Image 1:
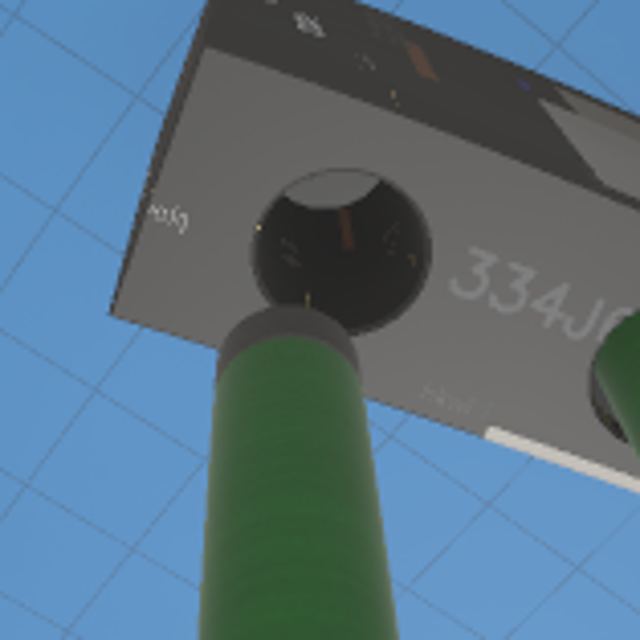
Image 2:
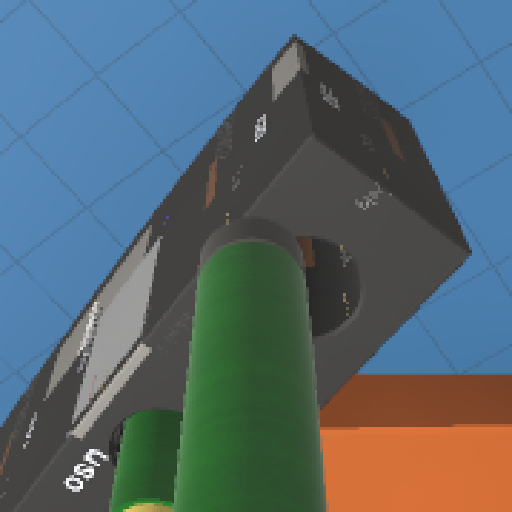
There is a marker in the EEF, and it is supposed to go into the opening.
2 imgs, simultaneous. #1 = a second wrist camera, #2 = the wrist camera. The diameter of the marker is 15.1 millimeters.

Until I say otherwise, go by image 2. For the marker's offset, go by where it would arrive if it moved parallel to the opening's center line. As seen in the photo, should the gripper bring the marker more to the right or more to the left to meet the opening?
It should bring it more to the right.
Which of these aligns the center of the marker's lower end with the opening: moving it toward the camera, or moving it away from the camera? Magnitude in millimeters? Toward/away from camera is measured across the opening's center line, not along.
8.9 mm away
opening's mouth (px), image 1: (341, 254)
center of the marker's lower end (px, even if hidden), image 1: (287, 368)
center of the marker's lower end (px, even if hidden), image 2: (252, 261)
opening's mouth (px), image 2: (304, 290)
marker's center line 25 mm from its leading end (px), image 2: (251, 350)
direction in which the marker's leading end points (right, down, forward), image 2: [0.01, -0.64, 0.77]
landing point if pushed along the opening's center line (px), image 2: (252, 242)
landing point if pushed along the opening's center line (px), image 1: (286, 342)
